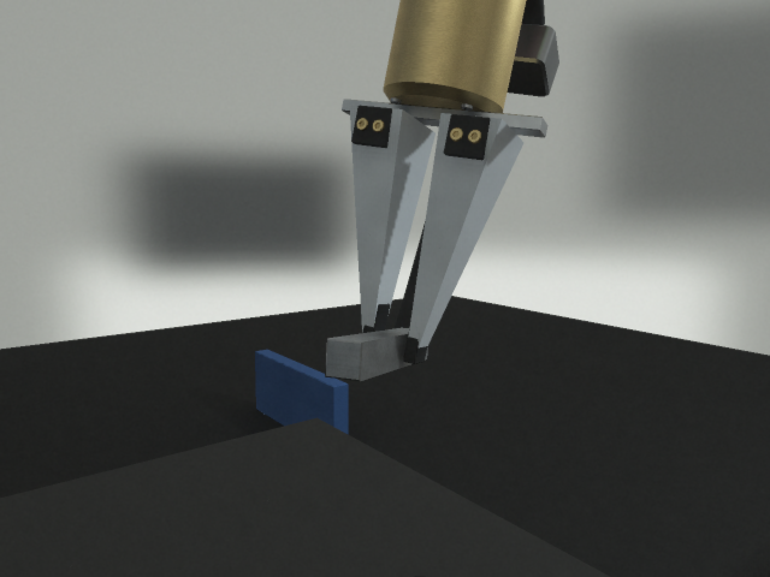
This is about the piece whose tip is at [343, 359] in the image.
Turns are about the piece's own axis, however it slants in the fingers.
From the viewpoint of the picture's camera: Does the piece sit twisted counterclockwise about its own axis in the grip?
yes

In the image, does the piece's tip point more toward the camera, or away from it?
toward
